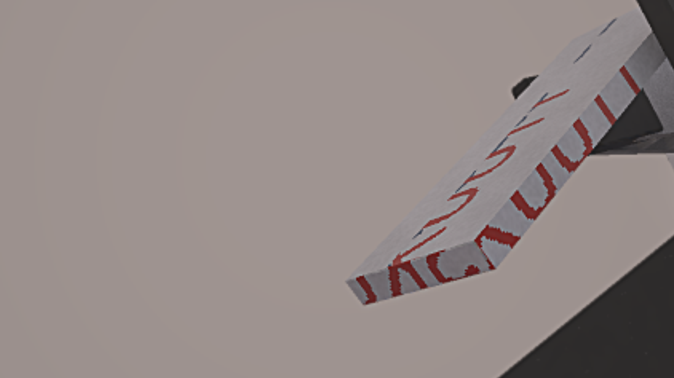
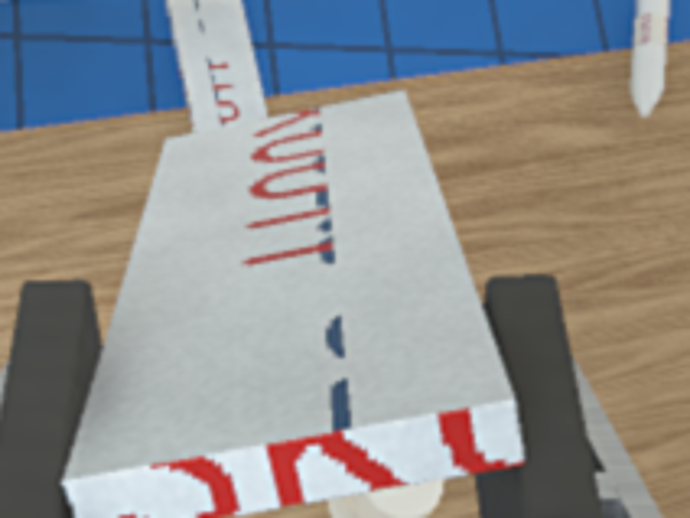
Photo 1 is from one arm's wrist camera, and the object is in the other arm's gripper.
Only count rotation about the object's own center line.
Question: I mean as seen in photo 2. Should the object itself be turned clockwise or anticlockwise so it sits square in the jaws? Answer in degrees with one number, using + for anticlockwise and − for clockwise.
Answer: -11
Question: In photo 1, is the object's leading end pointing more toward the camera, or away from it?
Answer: Toward
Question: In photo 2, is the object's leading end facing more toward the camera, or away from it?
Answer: Away
